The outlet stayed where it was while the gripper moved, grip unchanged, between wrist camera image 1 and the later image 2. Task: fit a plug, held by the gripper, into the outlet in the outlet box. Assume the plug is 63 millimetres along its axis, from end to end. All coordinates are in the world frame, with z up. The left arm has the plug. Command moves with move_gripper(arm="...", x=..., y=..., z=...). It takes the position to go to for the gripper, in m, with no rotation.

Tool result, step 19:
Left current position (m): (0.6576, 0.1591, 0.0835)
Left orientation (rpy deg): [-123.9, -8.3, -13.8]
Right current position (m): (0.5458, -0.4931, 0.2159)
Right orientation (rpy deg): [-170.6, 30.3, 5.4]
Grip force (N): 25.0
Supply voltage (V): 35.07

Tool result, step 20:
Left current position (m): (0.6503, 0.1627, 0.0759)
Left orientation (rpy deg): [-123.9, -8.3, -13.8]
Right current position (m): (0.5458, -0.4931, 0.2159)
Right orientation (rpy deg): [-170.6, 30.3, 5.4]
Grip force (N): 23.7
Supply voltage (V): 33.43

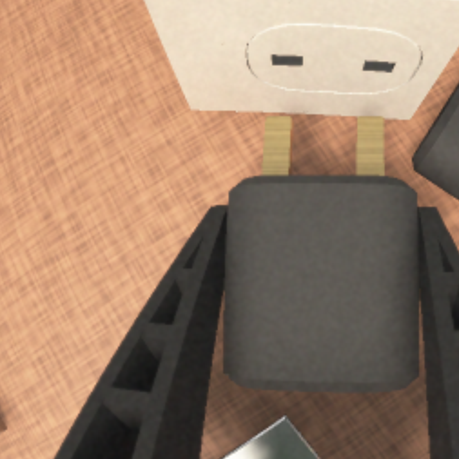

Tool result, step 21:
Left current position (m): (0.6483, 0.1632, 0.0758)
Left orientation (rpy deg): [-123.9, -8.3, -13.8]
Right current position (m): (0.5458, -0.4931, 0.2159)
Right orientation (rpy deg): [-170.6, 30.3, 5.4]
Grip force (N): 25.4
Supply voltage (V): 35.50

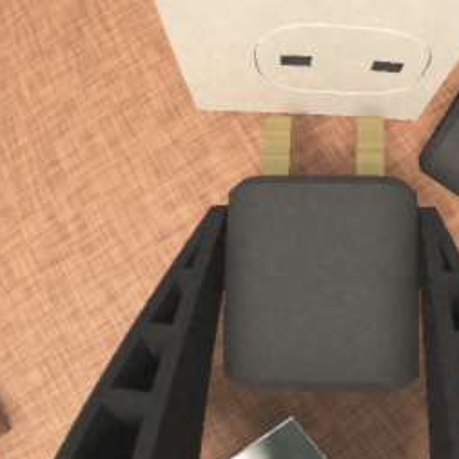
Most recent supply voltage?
35.50 V
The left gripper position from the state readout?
(0.6483, 0.1632, 0.0758)
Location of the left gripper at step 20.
(0.6503, 0.1627, 0.0759)
